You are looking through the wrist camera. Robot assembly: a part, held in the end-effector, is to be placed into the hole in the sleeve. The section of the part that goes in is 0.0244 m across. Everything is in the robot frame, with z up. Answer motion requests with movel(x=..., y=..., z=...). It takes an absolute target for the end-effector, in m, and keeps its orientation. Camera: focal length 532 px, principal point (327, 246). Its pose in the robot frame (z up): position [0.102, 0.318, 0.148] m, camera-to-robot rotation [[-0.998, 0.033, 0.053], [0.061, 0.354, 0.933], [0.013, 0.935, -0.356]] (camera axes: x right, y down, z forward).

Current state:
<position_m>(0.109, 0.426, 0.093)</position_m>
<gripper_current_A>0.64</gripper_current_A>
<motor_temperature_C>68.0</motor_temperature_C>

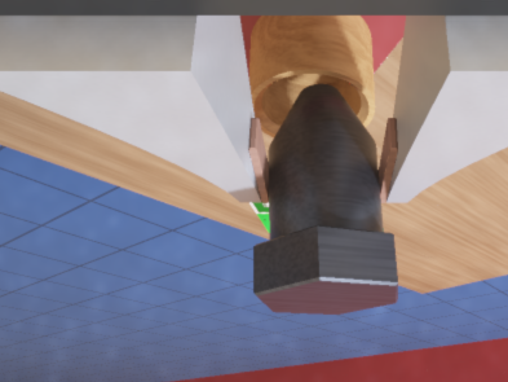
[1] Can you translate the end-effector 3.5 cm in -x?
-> movel(x=0.074, y=0.426, z=0.093)

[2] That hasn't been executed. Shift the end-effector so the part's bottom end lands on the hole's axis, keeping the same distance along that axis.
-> movel(x=0.111, y=0.432, z=0.093)

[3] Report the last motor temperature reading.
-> 68.0 C
